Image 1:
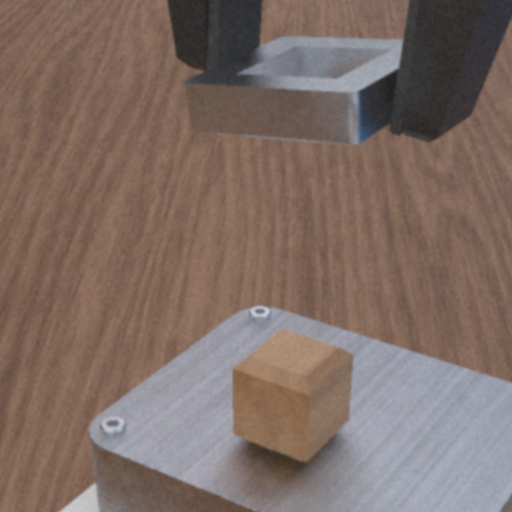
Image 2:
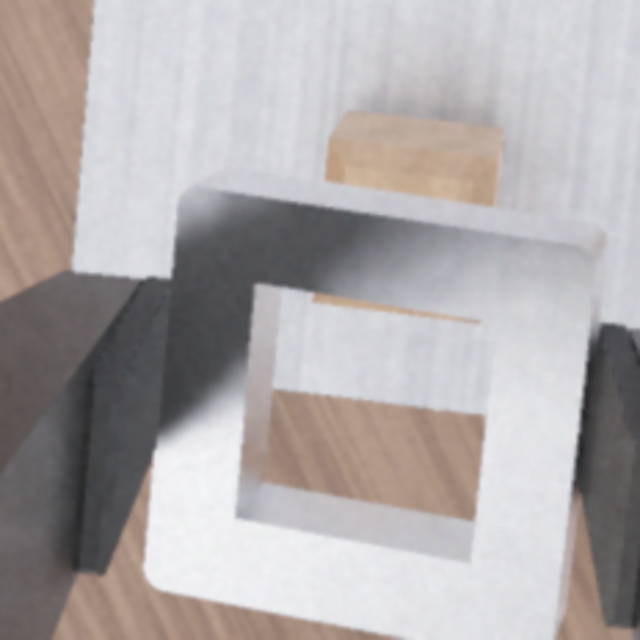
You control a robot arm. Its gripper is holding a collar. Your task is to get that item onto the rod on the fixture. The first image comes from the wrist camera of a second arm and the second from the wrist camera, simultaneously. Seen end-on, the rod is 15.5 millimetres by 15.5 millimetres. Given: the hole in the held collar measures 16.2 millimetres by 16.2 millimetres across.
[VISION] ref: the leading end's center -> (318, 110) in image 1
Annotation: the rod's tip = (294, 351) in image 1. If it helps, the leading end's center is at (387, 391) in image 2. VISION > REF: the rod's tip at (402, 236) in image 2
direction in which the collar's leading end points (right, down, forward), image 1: [0.09, 0.80, 0.59]
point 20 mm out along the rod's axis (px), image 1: (297, 244)
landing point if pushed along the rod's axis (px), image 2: (435, 241)
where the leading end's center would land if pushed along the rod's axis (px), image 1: (308, 357)
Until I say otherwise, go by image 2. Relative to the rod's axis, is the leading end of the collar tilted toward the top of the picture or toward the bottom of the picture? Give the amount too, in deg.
1 degree down
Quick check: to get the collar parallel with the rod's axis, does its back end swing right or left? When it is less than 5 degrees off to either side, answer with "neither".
right
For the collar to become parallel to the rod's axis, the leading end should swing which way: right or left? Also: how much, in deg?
8 degrees left
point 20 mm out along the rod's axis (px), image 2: (378, 297)
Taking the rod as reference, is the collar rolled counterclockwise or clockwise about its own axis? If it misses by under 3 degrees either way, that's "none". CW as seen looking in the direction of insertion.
none
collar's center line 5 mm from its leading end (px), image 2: (369, 414)
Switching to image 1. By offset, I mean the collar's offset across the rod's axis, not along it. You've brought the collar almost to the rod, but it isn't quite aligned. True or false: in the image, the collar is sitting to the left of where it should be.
False
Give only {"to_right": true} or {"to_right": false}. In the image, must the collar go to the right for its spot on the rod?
{"to_right": false}
